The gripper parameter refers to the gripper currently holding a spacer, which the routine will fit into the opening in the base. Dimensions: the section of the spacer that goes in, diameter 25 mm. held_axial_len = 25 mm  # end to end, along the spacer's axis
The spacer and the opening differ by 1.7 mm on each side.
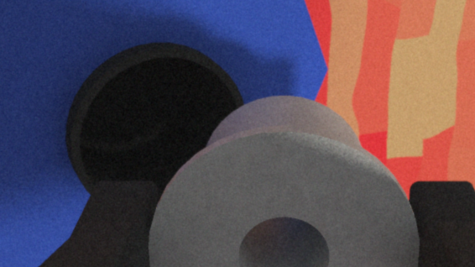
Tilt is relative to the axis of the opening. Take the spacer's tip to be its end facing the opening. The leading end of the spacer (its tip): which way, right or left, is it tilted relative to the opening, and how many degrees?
Right, 25.3°
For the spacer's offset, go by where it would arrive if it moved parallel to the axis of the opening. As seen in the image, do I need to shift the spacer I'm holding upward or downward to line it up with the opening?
downward
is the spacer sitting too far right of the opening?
yes
